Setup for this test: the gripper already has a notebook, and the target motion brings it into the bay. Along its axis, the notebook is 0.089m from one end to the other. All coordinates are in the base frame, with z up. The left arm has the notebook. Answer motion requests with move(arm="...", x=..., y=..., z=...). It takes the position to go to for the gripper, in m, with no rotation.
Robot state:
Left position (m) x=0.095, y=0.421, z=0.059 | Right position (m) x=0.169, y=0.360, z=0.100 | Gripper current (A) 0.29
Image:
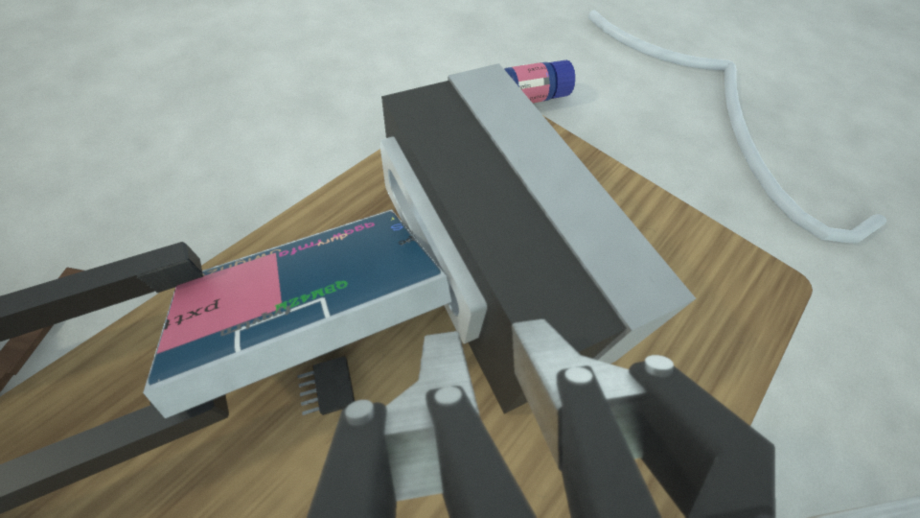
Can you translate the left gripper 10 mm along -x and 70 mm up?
move(arm="left", x=0.085, y=0.421, z=0.129)
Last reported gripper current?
0.29 A
